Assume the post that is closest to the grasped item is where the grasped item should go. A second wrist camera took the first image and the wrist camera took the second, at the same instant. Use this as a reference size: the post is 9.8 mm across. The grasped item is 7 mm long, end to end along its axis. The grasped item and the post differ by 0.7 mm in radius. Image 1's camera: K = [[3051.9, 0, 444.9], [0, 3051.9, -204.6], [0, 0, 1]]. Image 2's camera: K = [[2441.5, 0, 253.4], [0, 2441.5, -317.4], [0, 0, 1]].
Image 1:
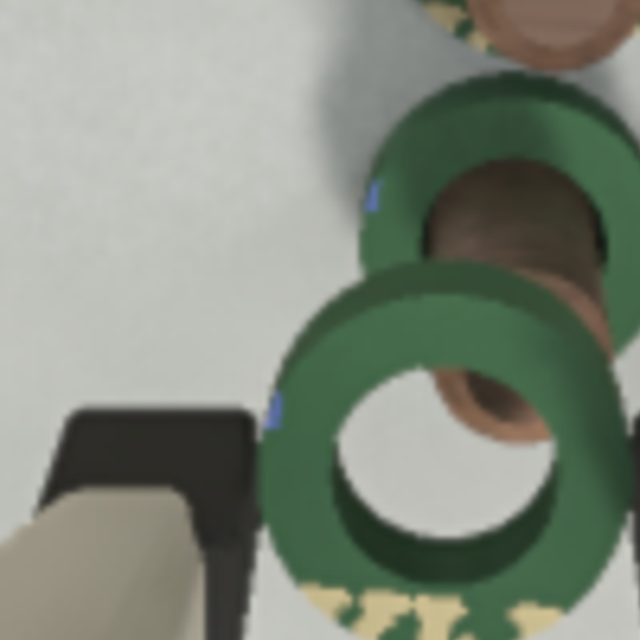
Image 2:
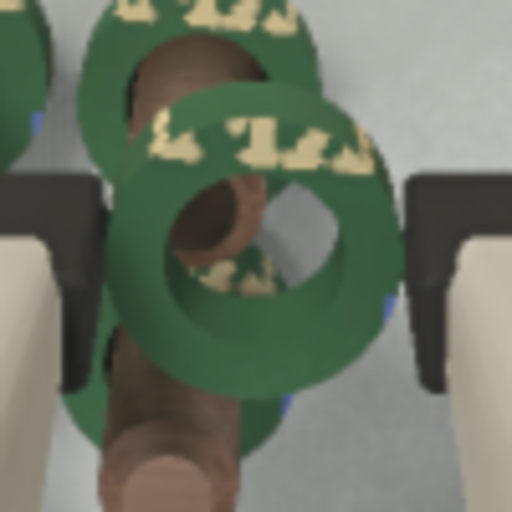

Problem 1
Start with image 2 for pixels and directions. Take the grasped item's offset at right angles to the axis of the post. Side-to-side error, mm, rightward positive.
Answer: 3.9 mm
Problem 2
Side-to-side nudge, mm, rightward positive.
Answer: -3.9 mm
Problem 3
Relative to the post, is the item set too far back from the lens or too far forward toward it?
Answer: Too far forward toward the lens, 1.7 mm.
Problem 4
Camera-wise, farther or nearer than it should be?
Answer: Nearer
